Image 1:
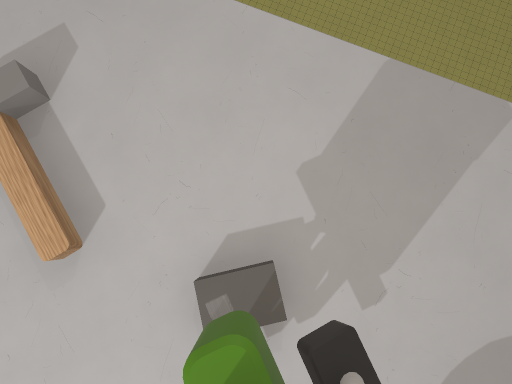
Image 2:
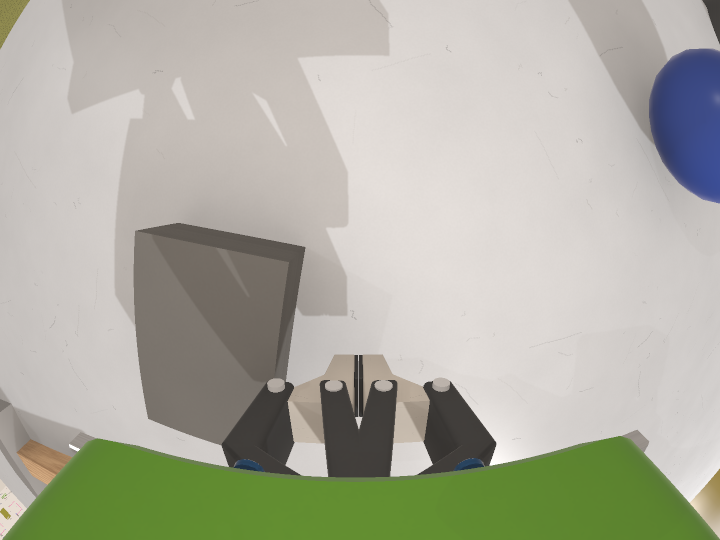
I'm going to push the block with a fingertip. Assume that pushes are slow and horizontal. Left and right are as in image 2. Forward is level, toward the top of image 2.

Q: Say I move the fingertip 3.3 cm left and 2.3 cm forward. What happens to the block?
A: It slides, and turns counterclockwise by about 25° (seen from above).

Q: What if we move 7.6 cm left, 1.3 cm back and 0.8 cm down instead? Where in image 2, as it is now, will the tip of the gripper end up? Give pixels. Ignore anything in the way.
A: (176, 379)
